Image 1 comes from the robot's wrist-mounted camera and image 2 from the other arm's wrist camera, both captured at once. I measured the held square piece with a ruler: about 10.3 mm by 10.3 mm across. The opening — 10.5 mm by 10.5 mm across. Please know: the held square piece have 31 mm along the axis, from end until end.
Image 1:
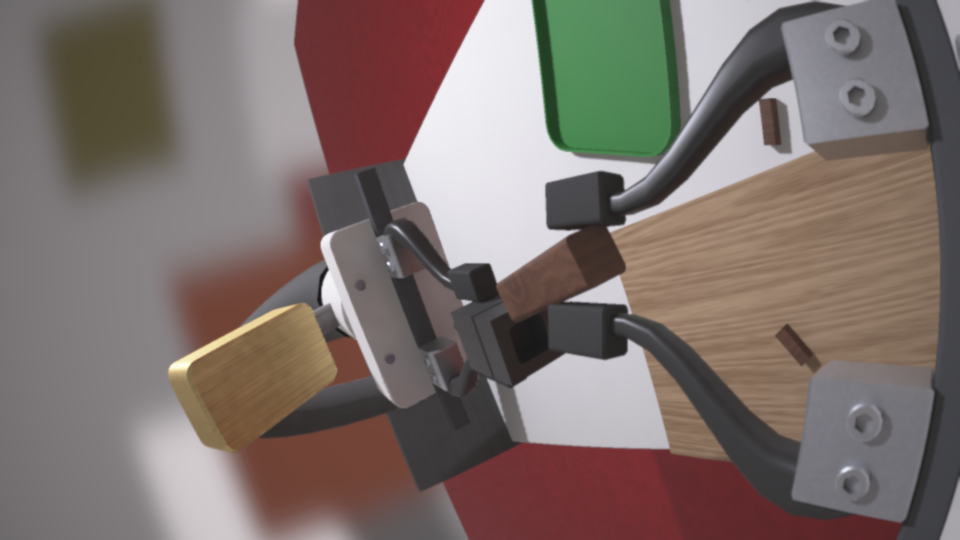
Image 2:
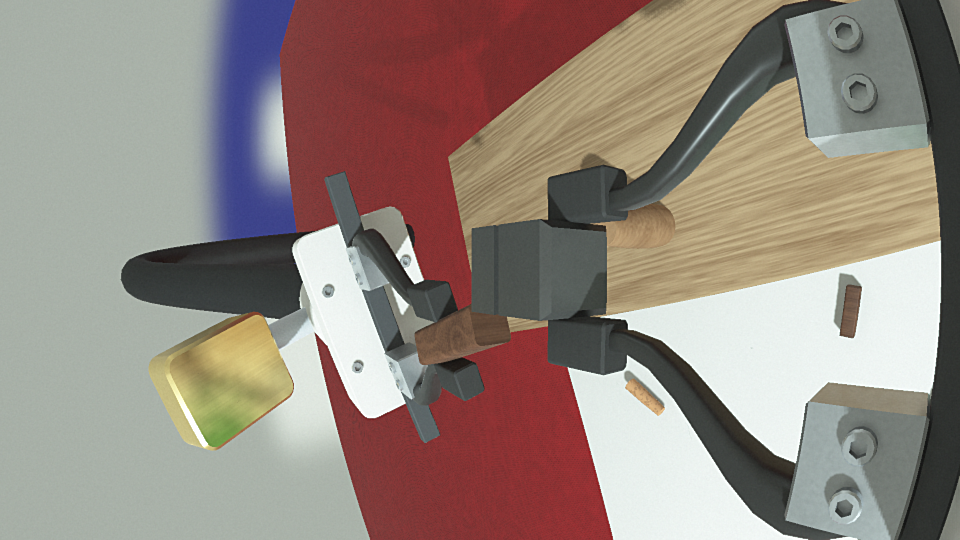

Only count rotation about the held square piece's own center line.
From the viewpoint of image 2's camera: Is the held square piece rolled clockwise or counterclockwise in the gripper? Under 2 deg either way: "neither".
clockwise
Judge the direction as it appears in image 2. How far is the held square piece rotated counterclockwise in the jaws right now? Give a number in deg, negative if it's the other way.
-19
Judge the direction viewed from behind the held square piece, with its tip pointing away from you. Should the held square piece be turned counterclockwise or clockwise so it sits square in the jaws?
clockwise
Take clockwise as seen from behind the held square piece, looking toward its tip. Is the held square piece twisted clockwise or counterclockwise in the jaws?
counterclockwise
